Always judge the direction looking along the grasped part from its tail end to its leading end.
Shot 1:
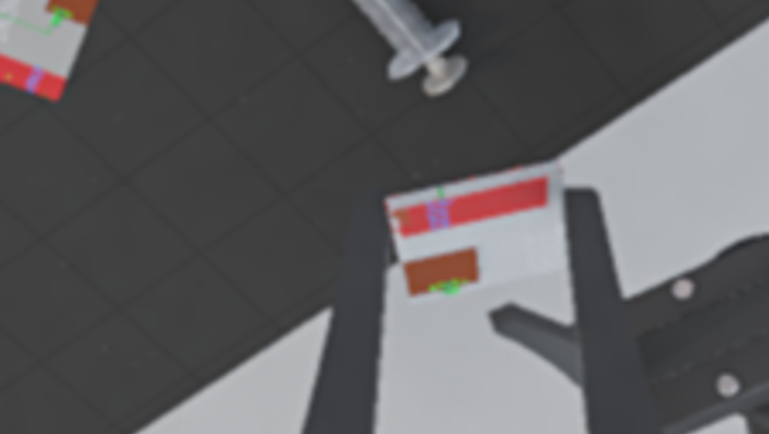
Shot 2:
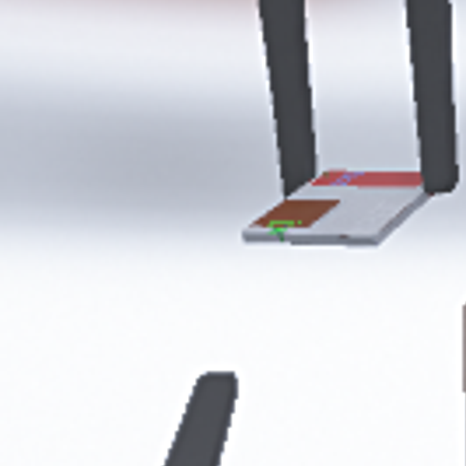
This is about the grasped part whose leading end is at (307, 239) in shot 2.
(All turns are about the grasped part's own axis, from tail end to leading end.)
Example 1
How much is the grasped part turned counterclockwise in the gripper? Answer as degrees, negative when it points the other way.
12
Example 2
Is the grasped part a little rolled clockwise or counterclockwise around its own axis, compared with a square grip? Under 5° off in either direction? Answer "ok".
Counterclockwise
